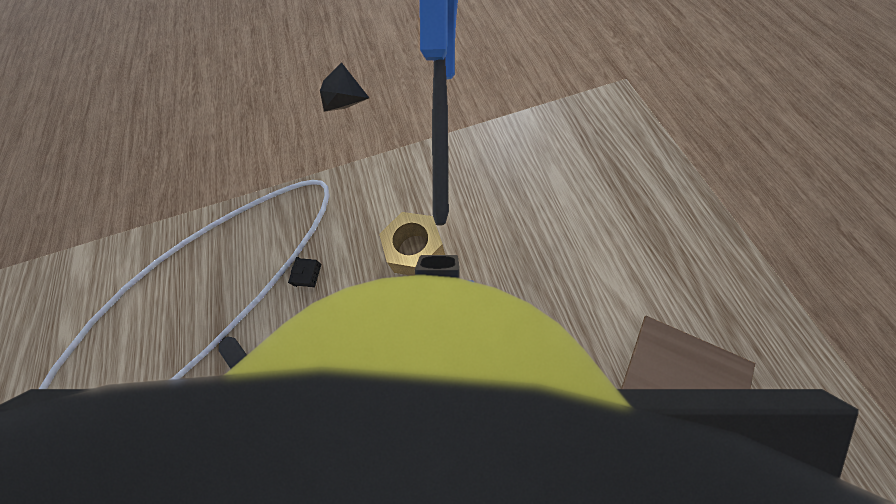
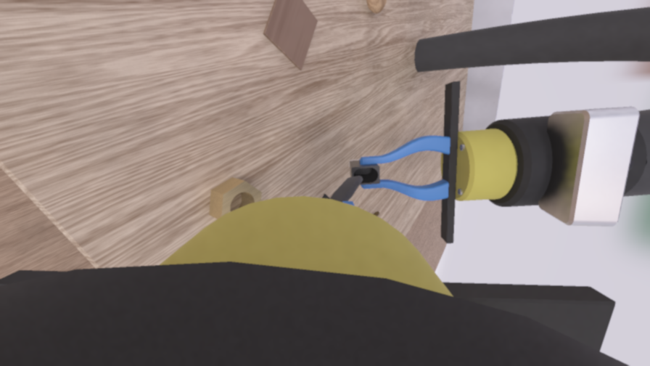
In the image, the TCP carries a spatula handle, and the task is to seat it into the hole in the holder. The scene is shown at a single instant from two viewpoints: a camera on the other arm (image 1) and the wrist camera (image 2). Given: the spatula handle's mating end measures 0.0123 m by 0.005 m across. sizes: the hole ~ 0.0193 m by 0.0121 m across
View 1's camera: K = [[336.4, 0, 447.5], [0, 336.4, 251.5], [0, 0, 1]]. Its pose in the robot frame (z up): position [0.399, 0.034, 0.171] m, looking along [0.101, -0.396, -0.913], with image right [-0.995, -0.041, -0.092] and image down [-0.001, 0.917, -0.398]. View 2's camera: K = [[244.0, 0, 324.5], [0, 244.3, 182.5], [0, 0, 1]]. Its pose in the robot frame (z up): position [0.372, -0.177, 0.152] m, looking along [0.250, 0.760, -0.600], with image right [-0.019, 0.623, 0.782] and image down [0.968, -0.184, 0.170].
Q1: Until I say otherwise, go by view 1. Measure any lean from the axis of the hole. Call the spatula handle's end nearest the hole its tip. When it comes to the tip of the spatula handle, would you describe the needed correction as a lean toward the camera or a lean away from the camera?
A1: Away
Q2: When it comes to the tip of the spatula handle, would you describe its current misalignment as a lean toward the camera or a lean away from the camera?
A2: Toward
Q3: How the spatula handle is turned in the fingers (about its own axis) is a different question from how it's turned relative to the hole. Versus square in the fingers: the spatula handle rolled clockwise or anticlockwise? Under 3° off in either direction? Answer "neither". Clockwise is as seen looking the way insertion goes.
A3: Anticlockwise
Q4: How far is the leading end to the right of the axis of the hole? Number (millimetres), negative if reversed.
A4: 1
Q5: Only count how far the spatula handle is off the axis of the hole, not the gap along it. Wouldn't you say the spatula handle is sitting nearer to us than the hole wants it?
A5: No
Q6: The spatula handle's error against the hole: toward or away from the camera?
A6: Away
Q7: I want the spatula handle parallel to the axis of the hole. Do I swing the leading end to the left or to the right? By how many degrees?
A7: 0°
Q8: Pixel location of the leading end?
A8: (440, 224)
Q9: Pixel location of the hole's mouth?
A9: (438, 261)
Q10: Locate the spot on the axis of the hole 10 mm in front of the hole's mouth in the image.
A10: (437, 233)
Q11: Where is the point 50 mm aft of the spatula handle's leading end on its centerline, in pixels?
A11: (439, 92)
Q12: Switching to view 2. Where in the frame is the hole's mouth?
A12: (365, 175)
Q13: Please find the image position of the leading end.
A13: (355, 178)
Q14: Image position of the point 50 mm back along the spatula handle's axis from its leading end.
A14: (338, 199)
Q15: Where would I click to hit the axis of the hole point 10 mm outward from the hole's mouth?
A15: (367, 178)
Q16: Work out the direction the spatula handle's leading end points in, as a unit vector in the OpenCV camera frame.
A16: [0.30, -0.25, 0.92]
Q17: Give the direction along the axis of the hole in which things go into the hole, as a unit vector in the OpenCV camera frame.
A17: [0.05, -0.23, 0.97]
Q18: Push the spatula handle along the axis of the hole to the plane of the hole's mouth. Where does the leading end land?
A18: (354, 175)
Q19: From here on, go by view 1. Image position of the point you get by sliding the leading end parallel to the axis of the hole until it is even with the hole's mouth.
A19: (440, 256)
